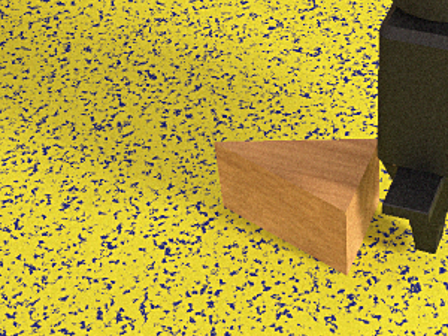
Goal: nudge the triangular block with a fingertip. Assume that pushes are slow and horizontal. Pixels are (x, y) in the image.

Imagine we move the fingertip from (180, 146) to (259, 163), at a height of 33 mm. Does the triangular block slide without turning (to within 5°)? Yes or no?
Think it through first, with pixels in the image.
In the image, it goes mostly right.
The center of mass is at (314, 196). Projected to the push's height, it's at (313, 174).
The push's line passes through the center of mass.
Pushing right, through the center of mass, slides it with almost no turn.
Answer: Yes
